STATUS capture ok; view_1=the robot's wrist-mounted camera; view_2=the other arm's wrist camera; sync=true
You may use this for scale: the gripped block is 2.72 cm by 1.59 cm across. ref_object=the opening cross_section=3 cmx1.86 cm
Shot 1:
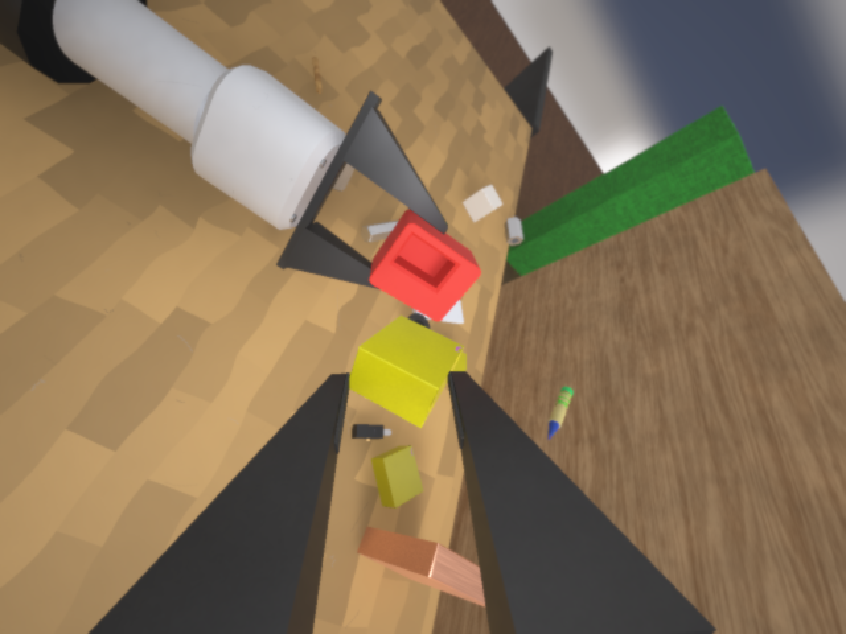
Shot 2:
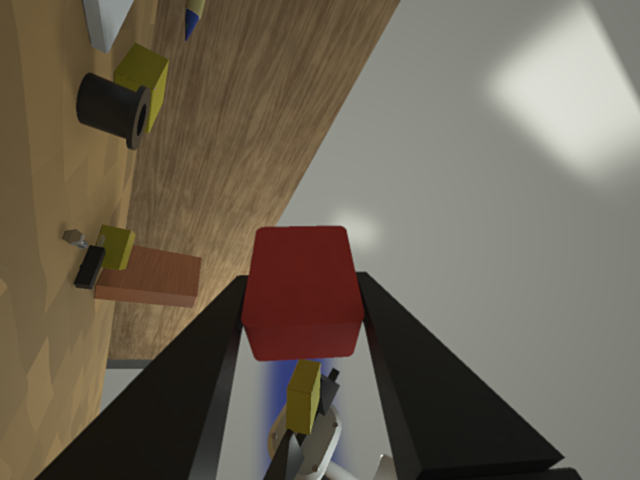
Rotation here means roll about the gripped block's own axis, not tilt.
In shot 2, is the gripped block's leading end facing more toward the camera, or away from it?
toward
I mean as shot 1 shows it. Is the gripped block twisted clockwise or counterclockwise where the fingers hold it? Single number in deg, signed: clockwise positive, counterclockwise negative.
20
